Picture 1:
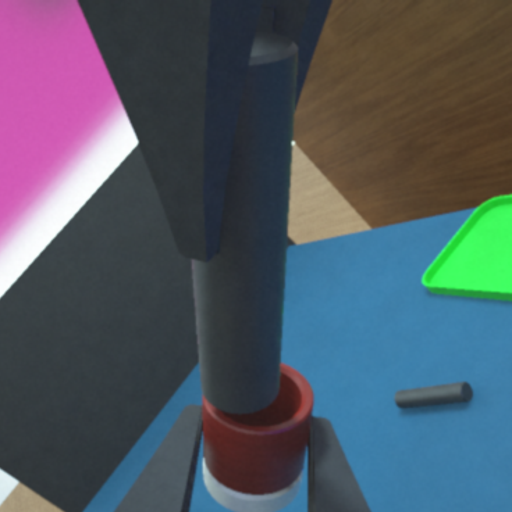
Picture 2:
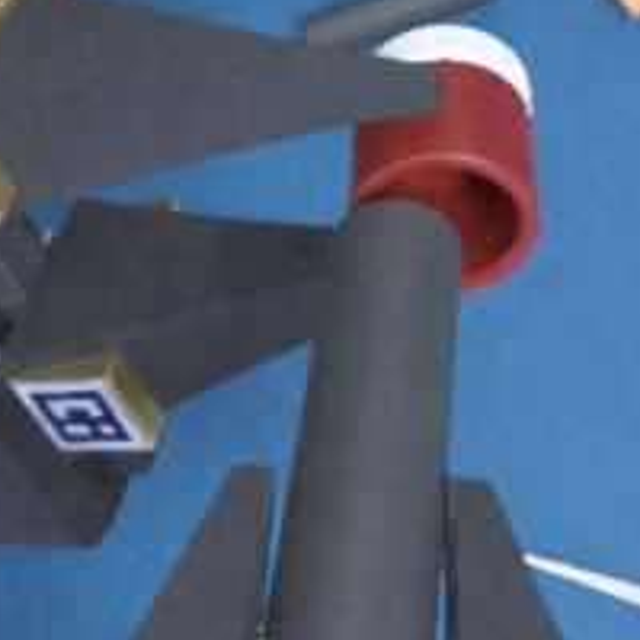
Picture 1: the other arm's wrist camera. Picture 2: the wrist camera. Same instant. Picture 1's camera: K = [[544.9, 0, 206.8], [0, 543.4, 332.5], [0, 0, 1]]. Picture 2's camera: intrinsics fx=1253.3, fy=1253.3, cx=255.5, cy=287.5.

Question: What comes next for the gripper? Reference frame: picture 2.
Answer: Swing the grasped round peg's rear end 4° to the right, pivoting on its tip. Move the grasped round peg 5.2 mm to the right and 2.1 mm further from the camera. Then slide it straight in.
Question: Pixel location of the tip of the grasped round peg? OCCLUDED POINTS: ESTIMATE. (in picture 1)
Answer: (240, 387)
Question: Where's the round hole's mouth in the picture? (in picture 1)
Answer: (258, 391)
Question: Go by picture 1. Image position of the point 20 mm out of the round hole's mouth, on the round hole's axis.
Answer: (263, 309)
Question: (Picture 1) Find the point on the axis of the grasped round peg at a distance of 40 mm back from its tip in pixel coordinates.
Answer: (238, 190)
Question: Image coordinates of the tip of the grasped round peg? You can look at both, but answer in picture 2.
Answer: (396, 245)
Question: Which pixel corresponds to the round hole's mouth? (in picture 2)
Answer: (442, 230)
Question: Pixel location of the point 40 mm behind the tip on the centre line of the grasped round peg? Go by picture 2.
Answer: (360, 541)
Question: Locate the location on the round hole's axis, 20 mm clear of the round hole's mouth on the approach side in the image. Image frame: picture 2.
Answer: (443, 358)
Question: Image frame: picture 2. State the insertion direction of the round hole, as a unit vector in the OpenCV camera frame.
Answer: [0.10, -0.71, 0.70]
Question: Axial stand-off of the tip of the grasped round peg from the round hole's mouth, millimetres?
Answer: 4.9 mm
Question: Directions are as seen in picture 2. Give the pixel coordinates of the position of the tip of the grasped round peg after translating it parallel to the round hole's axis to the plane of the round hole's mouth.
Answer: (397, 216)
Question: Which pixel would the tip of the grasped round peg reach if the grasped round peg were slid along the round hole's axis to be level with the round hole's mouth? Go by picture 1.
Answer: (239, 405)
